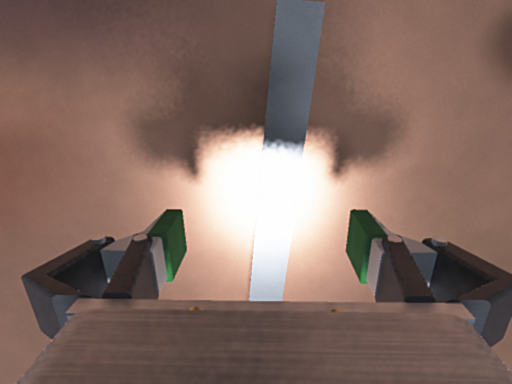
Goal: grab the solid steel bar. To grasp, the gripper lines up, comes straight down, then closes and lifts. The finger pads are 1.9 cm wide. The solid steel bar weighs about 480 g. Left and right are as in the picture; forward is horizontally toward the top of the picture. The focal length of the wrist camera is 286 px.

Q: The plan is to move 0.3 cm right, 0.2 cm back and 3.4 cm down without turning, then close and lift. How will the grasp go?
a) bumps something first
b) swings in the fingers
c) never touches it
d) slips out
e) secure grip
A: c
